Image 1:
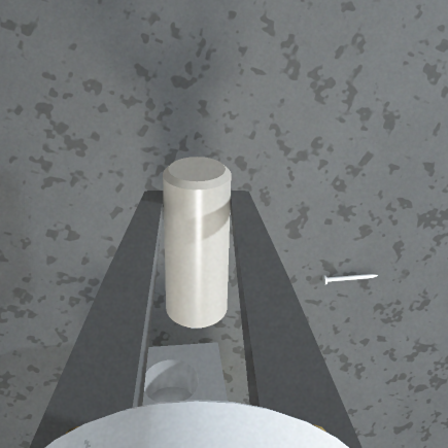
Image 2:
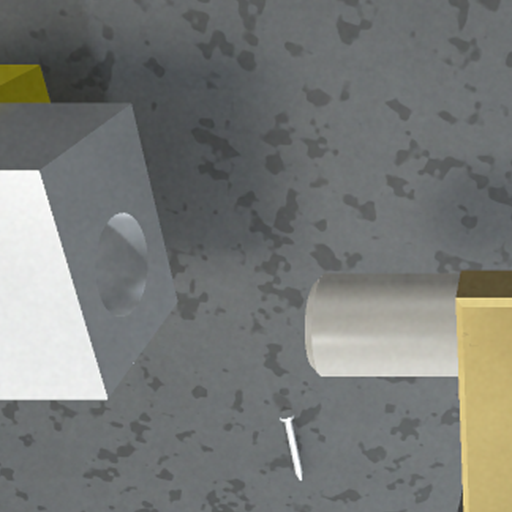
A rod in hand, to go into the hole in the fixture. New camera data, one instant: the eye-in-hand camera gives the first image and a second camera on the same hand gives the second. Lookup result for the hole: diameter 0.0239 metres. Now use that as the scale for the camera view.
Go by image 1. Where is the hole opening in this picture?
(170, 381)

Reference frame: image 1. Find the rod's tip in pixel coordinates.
(196, 310)

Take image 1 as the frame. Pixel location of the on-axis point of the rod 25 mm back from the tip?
(196, 255)

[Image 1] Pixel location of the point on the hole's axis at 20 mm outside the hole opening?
(169, 345)

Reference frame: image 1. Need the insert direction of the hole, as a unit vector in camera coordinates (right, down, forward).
[-0.01, 0.92, 0.38]

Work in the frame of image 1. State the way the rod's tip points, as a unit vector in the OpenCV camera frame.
[-0.01, 0.92, 0.38]

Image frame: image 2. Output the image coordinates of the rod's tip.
(316, 324)

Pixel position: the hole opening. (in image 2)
(123, 264)

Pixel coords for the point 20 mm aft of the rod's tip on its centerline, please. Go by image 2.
(405, 324)

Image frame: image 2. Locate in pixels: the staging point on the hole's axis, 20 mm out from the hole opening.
(211, 264)

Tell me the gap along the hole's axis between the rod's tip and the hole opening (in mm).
44.9

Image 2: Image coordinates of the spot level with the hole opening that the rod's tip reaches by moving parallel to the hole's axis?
(115, 324)

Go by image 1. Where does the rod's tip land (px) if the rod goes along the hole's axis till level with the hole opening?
(196, 396)

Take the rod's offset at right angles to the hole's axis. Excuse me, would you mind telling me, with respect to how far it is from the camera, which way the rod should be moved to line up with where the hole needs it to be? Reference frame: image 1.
Farther from the camera

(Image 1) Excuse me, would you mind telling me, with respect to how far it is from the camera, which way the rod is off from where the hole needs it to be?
Too near the camera

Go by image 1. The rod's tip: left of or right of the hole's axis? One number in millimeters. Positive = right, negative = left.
10.8

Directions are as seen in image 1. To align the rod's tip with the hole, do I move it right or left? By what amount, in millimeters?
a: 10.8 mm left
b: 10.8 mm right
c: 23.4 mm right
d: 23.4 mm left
a
